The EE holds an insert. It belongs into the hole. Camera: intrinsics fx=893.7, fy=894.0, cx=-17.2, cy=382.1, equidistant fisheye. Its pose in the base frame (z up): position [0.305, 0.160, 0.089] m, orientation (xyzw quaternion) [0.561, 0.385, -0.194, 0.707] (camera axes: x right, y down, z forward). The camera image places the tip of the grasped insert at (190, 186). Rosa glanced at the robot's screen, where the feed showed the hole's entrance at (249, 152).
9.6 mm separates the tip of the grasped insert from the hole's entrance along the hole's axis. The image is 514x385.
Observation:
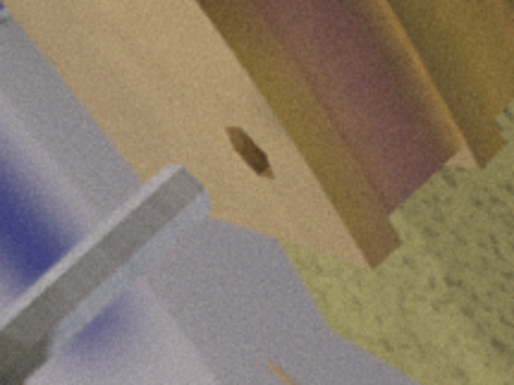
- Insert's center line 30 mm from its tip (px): (37, 325)
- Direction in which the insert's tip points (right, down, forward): [0.74, -0.67, 0.04]
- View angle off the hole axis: 72°
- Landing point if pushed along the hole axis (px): (238, 146)
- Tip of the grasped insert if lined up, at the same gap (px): (200, 193)
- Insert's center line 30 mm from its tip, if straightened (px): (31, 320)
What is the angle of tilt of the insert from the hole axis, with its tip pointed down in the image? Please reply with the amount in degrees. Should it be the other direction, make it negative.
-2
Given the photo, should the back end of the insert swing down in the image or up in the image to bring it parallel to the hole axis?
Up
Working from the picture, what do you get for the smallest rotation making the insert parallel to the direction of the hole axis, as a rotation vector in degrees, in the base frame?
[7, 0, 0]
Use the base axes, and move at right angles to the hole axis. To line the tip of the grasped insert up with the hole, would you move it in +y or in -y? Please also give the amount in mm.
+y, 3 mm
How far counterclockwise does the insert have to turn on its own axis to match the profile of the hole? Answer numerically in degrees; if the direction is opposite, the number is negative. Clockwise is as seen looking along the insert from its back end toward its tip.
2
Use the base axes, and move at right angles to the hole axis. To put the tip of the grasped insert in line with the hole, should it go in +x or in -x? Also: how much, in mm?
+x, 1 mm
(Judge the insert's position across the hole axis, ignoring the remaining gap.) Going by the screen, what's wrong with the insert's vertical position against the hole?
It's high
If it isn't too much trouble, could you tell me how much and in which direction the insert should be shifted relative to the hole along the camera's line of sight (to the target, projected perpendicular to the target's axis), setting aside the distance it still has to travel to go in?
2 mm toward the camera
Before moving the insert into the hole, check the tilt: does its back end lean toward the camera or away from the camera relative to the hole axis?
Toward
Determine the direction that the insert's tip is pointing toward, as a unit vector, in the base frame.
[0.00, -0.12, -0.99]
